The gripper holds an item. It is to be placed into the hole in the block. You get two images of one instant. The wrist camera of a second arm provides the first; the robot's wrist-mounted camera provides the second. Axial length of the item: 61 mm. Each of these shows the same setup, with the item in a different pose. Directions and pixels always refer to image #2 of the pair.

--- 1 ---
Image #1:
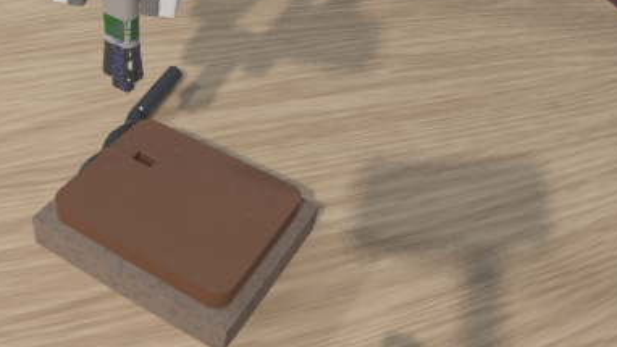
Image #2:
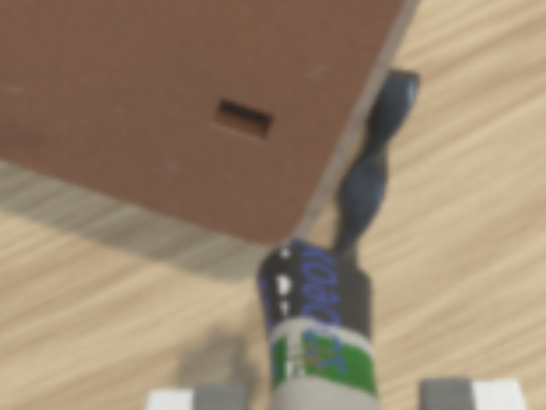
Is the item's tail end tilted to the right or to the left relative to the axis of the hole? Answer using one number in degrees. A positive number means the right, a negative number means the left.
+0.7

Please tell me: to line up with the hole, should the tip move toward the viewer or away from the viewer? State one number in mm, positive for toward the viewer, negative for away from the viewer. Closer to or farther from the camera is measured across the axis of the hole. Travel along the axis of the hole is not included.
+5.2

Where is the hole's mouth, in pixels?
(242, 120)

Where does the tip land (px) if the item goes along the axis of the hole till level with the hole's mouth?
(305, 148)

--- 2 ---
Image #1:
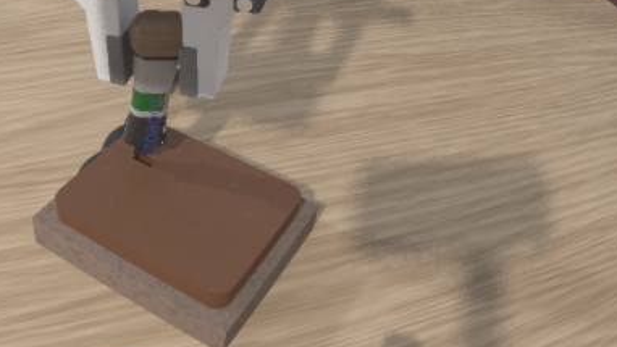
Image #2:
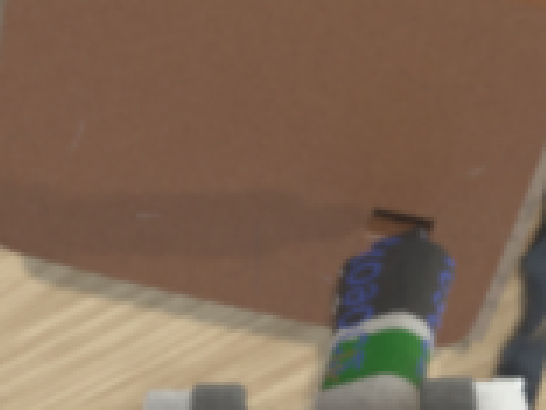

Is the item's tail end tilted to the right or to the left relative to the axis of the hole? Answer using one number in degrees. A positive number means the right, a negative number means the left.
-6.3

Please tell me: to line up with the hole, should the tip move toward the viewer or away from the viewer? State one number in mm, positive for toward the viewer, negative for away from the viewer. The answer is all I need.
-1.3

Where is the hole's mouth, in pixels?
(400, 228)

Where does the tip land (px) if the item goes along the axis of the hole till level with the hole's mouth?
(403, 220)

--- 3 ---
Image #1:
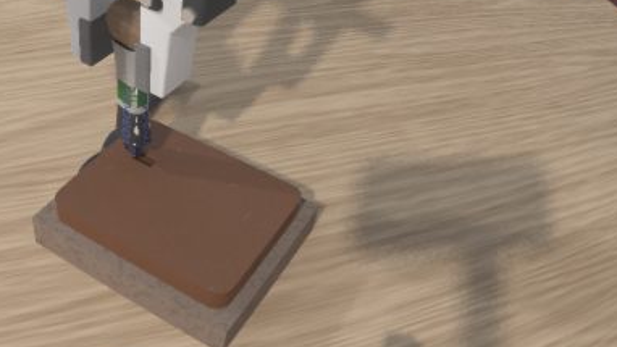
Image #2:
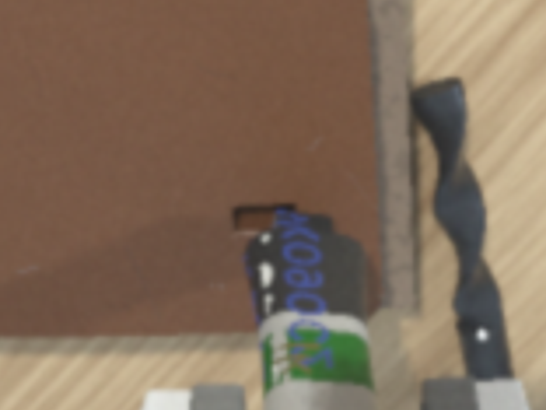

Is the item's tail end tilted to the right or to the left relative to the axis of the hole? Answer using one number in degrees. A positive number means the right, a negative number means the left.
+4.0

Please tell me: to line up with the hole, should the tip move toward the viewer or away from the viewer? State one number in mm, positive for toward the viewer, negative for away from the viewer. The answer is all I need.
-1.2

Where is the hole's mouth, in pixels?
(265, 219)

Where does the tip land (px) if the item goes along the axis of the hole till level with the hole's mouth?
(301, 213)

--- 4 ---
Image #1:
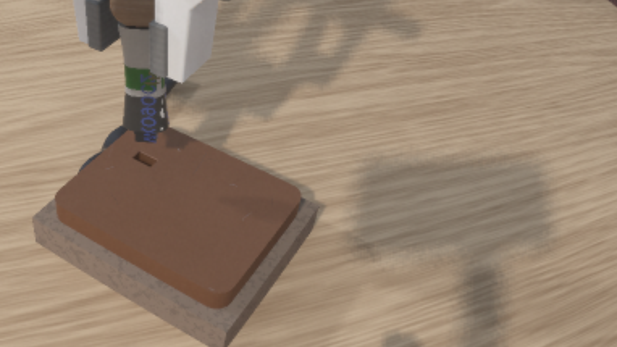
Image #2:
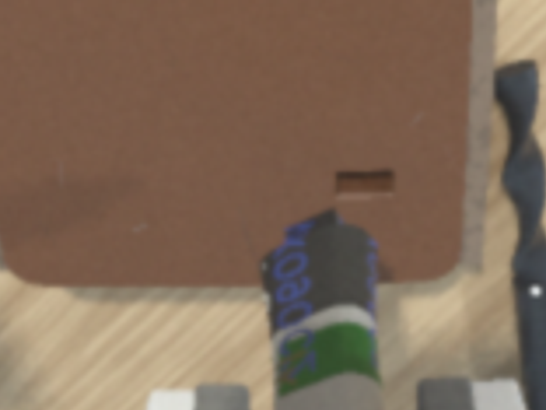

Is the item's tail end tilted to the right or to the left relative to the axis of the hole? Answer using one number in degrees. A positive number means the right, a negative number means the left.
+2.0

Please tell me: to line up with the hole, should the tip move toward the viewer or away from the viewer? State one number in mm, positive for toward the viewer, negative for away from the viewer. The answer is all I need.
-9.8

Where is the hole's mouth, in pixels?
(364, 184)

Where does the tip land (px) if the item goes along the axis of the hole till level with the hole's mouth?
(314, 134)

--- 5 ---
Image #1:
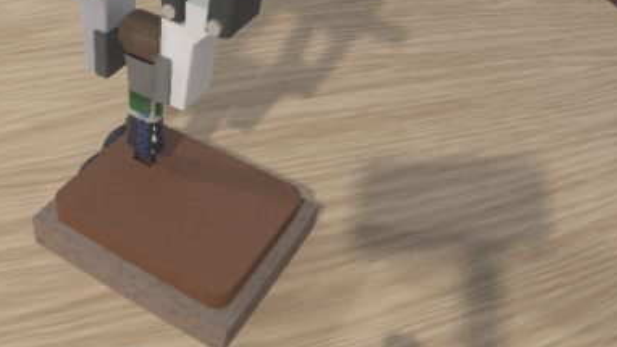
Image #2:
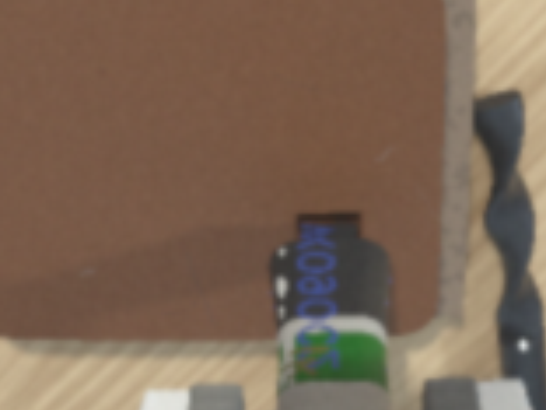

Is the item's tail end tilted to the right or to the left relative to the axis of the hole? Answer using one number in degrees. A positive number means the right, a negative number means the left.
0.0

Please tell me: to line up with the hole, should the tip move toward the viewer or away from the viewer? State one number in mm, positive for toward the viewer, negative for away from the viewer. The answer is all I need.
0.0

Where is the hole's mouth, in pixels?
(328, 227)

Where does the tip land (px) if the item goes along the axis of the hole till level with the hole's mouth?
(328, 227)
